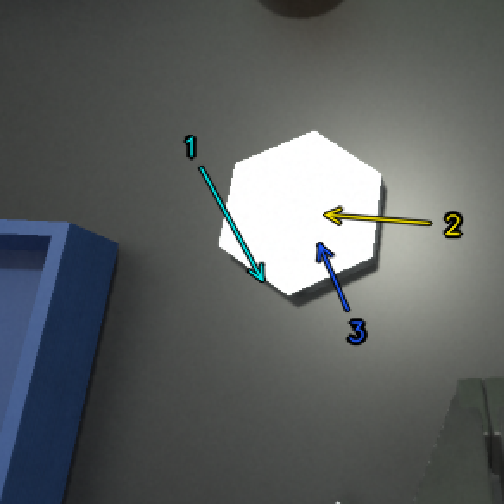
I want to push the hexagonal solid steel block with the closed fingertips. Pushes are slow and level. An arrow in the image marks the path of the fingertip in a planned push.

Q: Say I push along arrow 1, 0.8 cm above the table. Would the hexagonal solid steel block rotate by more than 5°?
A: Yes.
